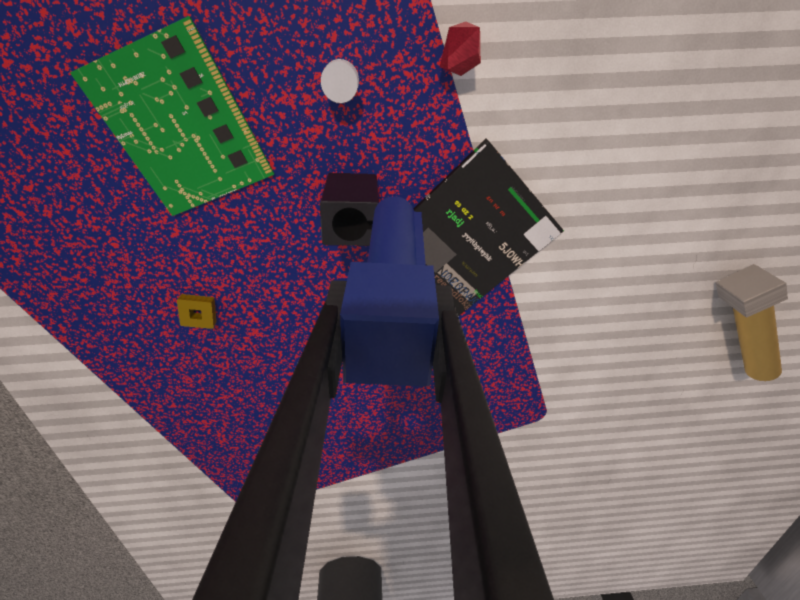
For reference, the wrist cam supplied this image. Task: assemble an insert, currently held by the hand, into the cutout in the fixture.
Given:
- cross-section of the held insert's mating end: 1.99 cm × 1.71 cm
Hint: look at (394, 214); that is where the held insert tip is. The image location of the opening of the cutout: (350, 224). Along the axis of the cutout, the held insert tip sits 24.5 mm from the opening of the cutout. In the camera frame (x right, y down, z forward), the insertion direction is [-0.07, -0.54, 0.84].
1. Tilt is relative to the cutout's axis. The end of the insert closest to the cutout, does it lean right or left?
It leans right.
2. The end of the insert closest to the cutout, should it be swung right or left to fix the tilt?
It should be swung left.
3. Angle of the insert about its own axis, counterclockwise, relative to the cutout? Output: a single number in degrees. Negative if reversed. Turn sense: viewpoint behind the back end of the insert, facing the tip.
0.0
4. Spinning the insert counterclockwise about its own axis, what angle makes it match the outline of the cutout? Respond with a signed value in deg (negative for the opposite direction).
0.0
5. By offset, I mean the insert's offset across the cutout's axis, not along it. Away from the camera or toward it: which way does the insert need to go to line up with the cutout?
away
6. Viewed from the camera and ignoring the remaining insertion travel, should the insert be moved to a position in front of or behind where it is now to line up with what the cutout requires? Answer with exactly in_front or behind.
behind
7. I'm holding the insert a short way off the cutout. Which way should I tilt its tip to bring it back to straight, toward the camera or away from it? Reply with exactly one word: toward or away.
away
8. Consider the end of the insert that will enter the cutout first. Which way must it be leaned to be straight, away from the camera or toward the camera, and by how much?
Away from the camera, 3.1°
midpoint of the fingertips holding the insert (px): (390, 296)
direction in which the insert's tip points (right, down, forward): [0.01, -0.58, 0.81]
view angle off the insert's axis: 24.0°
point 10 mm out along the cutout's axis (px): (349, 232)
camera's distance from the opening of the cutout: 21.0 cm
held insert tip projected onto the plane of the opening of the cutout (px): (391, 195)
